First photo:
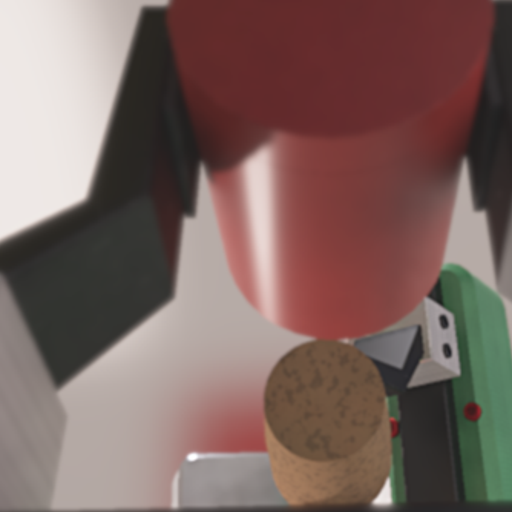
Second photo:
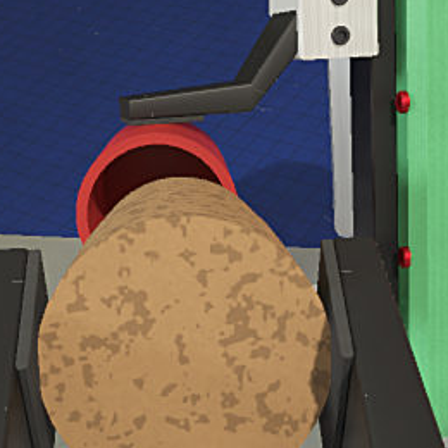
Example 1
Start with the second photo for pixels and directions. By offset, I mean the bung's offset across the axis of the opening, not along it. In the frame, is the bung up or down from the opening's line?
It's up from the line in the frame.
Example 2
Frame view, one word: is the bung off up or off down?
up
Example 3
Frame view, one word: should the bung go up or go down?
down
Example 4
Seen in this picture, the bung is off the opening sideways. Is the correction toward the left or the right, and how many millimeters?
Toward the left, 4.5 mm
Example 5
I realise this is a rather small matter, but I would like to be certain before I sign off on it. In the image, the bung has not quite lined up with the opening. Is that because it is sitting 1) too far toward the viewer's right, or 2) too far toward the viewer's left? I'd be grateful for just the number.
1
